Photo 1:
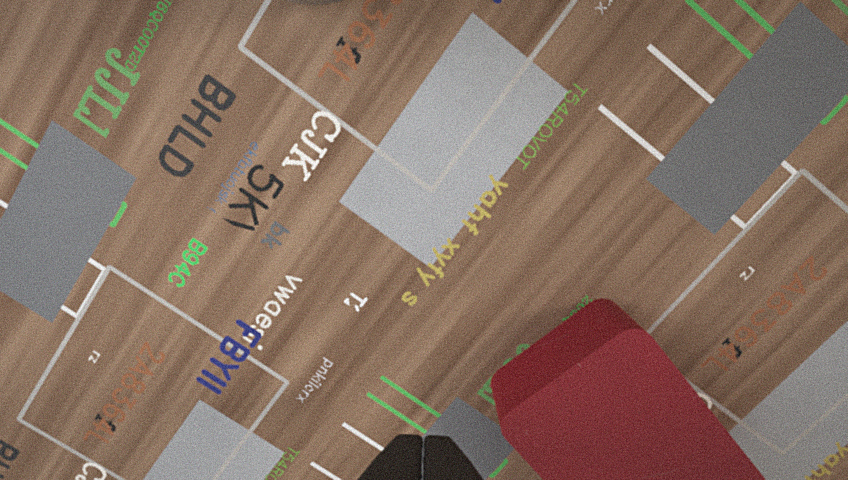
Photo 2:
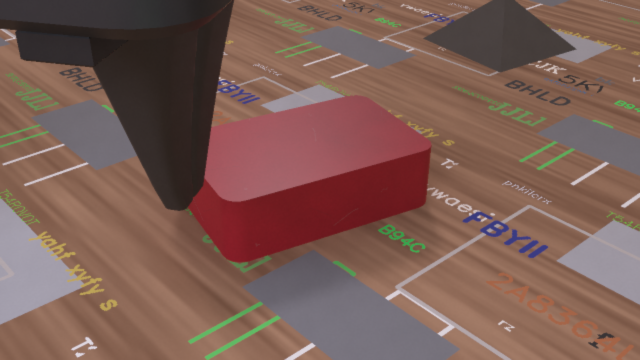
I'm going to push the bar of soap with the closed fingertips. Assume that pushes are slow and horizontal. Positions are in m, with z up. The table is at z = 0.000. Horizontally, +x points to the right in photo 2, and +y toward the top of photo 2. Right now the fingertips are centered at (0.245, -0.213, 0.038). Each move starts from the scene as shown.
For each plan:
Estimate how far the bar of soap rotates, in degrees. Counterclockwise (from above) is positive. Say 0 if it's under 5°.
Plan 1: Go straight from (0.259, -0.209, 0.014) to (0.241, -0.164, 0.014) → -38
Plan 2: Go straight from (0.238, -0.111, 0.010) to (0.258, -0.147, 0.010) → 21
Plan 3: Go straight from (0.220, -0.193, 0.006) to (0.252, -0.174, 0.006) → 0
